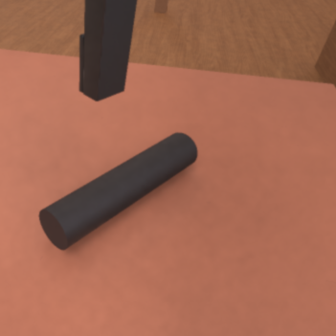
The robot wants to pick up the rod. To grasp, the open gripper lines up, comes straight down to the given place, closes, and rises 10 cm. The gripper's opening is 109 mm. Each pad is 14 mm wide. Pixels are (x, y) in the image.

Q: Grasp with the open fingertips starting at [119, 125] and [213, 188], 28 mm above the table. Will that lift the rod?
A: No.
